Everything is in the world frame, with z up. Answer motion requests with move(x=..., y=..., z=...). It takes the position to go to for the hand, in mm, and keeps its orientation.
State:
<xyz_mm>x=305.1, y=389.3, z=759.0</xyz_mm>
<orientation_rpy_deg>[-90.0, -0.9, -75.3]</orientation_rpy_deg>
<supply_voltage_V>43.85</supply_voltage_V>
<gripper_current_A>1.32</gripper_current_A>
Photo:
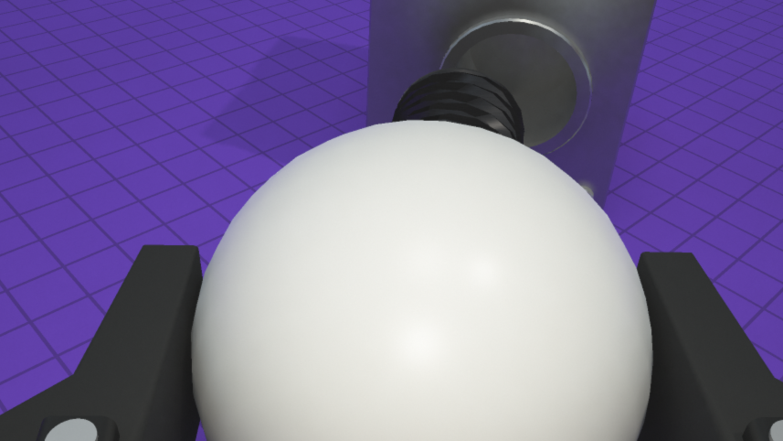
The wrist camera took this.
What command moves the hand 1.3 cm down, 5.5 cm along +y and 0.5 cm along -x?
move(x=300.1, y=444.3, z=746.0)
